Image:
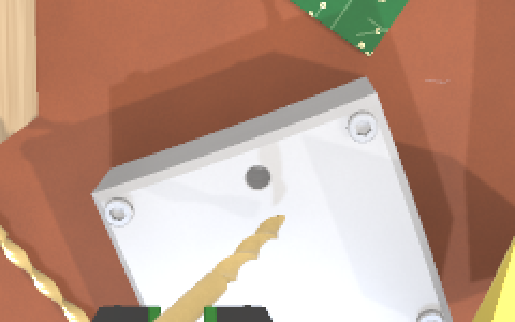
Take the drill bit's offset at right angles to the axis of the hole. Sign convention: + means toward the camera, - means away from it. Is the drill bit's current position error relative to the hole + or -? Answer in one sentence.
The error is -.
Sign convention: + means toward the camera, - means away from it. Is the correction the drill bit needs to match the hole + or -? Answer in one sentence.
The correction is +.
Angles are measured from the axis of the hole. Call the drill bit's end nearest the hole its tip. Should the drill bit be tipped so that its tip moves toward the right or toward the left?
Its tip should move toward the left.
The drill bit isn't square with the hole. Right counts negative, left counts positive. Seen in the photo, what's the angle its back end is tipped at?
18°
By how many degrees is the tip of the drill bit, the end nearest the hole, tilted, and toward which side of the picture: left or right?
18° to the right
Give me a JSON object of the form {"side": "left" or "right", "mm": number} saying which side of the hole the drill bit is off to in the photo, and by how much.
{"side": "right", "mm": 5.0}
